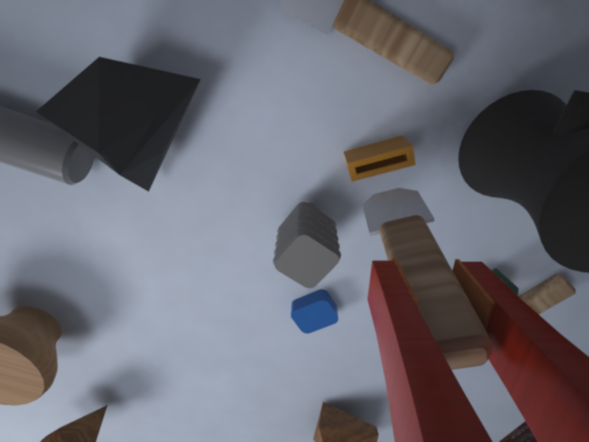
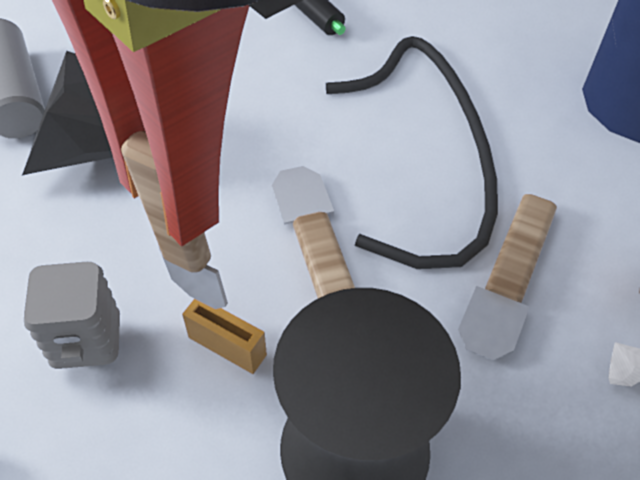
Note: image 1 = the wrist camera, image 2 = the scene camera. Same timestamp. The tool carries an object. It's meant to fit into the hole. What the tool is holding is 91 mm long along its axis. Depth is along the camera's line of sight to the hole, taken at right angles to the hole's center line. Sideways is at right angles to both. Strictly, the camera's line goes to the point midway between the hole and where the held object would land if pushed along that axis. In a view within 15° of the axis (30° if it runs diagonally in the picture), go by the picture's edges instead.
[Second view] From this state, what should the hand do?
Tilt the object's rear end 3 degrees to the right, pivoting on its tip. Move the object 6.0 mm to the right and 1.7 mm away from the viewer. Then slide it straight in.
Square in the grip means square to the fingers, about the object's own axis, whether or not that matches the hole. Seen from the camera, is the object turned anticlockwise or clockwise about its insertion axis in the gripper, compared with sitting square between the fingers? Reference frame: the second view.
Anticlockwise
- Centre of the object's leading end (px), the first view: (386, 191)
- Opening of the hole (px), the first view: (381, 164)
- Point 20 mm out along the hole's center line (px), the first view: (390, 177)
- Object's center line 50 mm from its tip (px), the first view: (413, 255)
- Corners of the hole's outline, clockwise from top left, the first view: (355, 167), (407, 153), (408, 160), (356, 174)
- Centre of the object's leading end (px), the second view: (202, 301)
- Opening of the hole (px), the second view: (222, 322)
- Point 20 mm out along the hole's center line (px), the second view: (218, 297)
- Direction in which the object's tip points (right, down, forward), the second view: [0.04, 0.55, 0.83]
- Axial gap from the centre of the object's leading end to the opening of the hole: 22.2 mm
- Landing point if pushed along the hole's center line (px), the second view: (209, 329)
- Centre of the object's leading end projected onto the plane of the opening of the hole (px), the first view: (377, 175)
